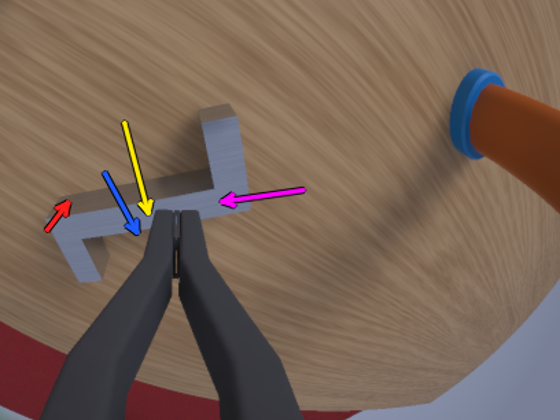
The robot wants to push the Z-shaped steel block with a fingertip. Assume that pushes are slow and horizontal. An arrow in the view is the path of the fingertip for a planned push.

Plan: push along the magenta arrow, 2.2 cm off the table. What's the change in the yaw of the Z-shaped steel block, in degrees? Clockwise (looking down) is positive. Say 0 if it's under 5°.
0

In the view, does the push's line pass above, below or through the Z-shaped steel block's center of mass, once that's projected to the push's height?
Through it

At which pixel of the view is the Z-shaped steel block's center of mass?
(145, 203)

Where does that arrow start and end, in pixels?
From (303, 190) to (222, 201)
